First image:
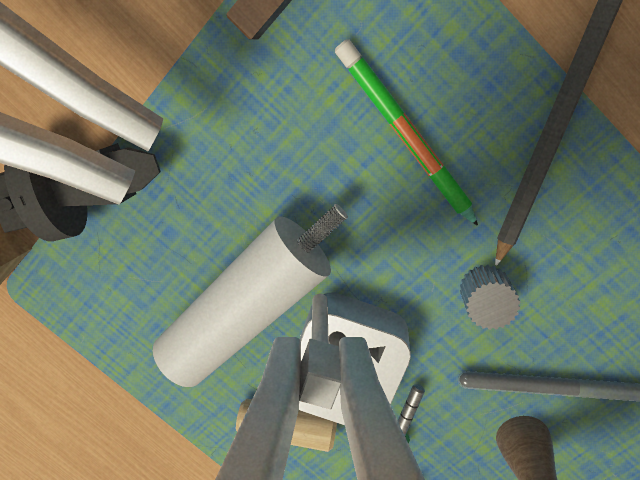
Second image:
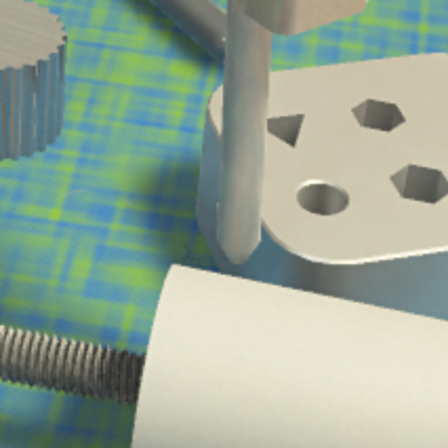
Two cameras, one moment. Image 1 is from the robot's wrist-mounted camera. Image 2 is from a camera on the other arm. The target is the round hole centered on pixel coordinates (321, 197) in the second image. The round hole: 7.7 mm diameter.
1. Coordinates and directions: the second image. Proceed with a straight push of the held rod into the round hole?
No. Tilt the held rod's tail end 4° right and 5° toward the camera, pivoting on its tip. Shift the held rod 11 mm right and 20 mm away from the camera. Then guide it straight in.

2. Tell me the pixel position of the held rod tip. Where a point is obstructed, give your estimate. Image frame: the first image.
[320, 296]

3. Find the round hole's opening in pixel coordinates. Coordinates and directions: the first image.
[337, 339]

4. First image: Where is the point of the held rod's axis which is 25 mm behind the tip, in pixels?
[320, 325]

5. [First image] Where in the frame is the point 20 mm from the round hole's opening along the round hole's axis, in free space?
[333, 364]

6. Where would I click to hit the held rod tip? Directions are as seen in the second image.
[237, 259]

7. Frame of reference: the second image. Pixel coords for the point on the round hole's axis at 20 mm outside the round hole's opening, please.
[338, 90]

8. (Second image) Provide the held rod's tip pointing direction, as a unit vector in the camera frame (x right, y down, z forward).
[0.00, 0.84, 0.54]

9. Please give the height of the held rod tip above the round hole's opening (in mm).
2

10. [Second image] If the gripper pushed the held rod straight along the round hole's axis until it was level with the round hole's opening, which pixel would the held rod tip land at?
[235, 272]

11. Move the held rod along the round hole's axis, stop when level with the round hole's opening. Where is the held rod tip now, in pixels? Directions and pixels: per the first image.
[320, 293]
